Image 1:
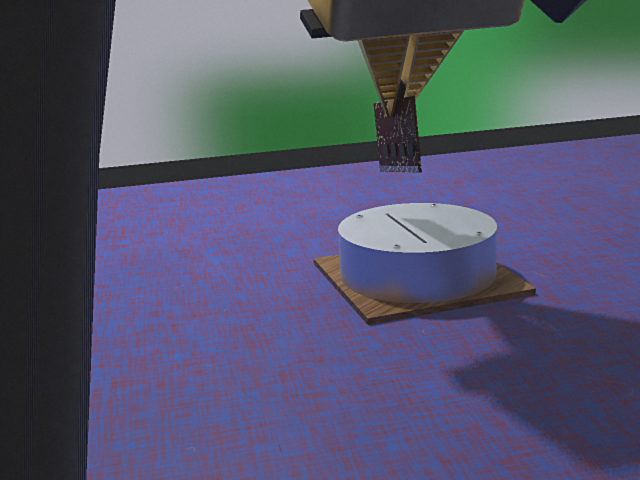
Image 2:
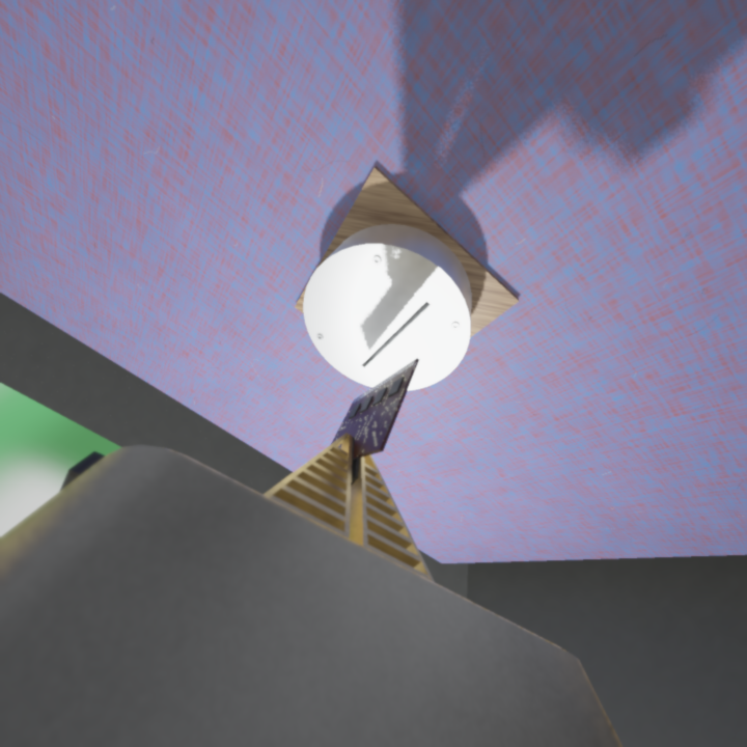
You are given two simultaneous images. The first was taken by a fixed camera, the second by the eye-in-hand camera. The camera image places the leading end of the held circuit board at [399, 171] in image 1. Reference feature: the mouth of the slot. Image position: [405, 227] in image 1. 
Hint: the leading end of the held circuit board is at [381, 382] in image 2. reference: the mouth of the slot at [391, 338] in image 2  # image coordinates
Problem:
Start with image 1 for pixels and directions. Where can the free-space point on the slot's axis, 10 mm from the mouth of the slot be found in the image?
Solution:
[405, 212]
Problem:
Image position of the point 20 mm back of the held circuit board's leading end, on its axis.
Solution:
[396, 140]
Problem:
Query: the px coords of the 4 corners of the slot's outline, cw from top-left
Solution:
[385, 213], [388, 213], [427, 242], [424, 242]
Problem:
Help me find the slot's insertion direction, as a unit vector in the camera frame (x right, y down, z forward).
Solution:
[0.05, 0.94, 0.32]
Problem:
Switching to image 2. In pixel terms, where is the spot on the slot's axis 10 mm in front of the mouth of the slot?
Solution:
[388, 348]
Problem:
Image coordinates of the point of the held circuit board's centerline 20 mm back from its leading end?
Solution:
[366, 413]
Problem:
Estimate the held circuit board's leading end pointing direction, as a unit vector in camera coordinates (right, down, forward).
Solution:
[0.38, -0.75, 0.55]
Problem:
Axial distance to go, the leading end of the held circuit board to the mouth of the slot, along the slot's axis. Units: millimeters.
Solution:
37.4 mm
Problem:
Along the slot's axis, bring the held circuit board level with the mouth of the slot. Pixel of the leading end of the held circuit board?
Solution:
[395, 341]
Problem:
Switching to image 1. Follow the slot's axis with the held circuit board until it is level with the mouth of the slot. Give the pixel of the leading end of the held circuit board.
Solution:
[401, 227]
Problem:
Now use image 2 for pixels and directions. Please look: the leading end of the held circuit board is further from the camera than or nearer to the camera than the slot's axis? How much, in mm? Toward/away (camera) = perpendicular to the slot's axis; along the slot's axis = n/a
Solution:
0.9 mm further
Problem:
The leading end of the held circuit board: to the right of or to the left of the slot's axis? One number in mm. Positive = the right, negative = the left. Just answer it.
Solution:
3.0
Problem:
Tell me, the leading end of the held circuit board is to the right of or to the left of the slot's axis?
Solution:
Right
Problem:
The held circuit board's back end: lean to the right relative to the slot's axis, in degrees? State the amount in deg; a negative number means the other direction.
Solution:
-5
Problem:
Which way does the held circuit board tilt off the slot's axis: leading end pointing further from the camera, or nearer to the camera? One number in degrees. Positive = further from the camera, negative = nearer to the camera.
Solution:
-11
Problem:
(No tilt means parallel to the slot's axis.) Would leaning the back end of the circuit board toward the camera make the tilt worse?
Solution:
No
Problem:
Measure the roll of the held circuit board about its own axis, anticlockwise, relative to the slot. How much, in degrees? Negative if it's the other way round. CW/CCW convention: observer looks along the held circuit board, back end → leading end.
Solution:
1
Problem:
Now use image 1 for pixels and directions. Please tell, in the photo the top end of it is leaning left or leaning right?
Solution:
left
